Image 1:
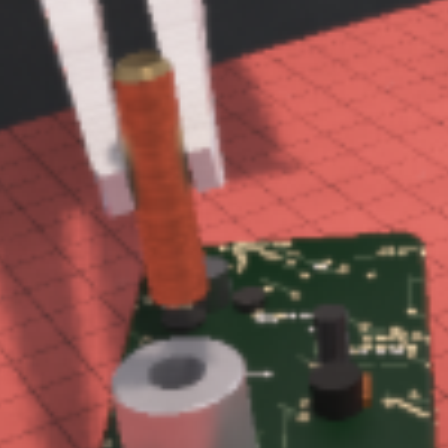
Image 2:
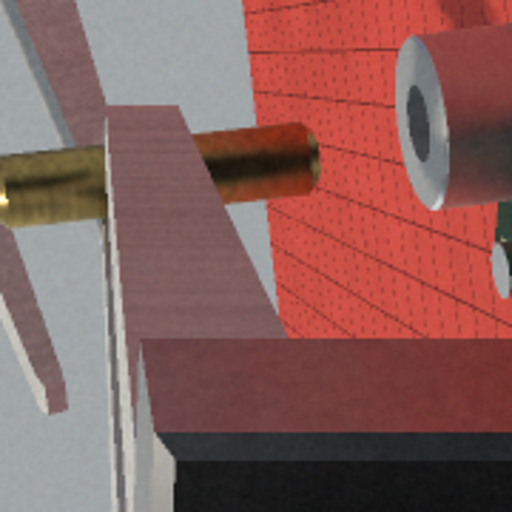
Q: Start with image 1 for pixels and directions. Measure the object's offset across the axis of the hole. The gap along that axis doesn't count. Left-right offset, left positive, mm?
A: -2.3 mm
